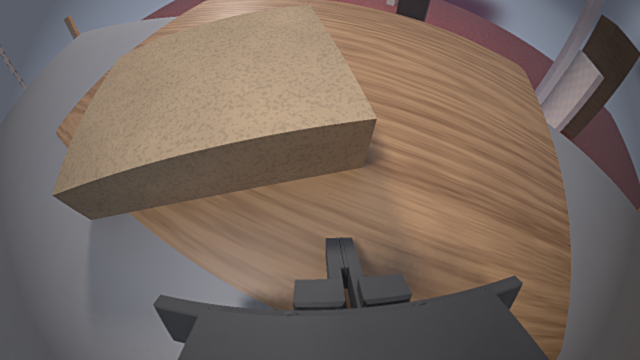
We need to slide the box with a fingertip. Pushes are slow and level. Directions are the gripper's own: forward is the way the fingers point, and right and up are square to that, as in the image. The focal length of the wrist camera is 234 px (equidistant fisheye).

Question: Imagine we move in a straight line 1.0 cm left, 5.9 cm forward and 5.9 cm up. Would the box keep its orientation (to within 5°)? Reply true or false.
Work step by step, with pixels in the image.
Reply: The push goes from [338, 247] to [314, 115].
In the image, it goes mostly up.
The center of mass is at [195, 87]. Projected to the push's height, it's at [203, 103].
The push's line passes right of the center of mass.
Pushing up, right of the center of mass, turns it counterclockwise.
Answer: false
